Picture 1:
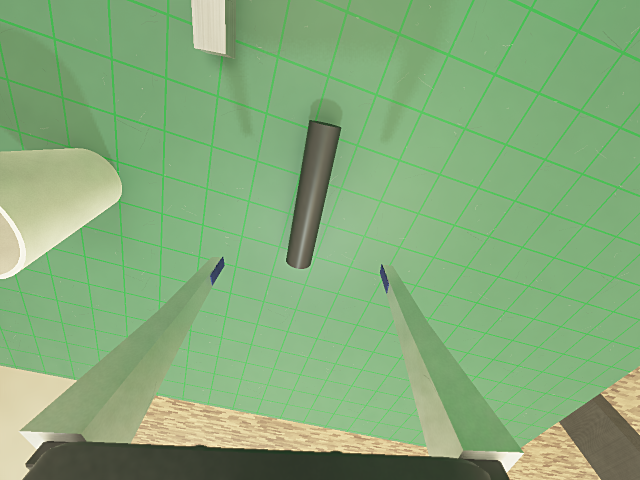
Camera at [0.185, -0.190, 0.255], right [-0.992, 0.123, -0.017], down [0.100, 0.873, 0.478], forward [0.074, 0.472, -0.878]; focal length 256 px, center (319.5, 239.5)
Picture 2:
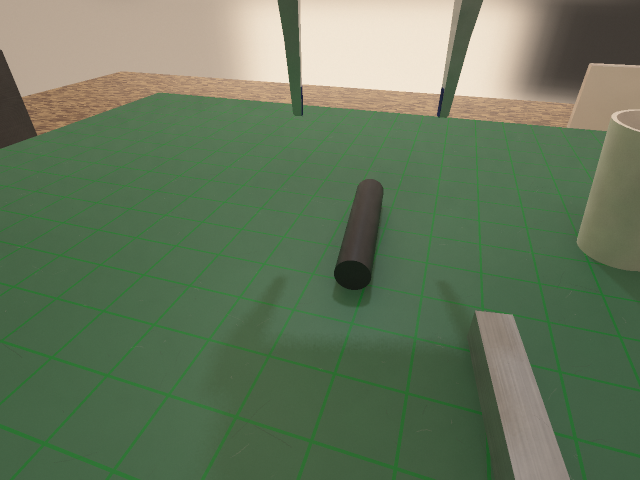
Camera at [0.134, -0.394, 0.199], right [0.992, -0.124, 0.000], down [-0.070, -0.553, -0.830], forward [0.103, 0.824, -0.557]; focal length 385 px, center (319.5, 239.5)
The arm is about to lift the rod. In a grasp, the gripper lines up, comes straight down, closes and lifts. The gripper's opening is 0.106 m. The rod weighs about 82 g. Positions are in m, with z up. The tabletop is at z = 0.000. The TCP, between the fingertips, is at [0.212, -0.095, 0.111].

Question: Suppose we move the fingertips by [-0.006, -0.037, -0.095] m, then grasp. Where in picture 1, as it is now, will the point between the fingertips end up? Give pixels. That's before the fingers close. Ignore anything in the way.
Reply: [310, 173]

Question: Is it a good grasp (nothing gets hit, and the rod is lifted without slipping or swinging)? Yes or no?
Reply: Yes

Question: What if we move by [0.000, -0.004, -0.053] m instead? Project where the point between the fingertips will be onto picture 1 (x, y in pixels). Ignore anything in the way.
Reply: [306, 226]

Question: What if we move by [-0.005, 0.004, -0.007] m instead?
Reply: [310, 263]

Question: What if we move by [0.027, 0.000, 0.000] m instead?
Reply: [262, 268]

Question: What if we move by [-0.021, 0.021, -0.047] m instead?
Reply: [334, 252]

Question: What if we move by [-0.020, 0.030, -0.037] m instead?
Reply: [334, 267]

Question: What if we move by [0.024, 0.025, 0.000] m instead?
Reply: [275, 296]

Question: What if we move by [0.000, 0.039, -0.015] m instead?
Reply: [311, 294]
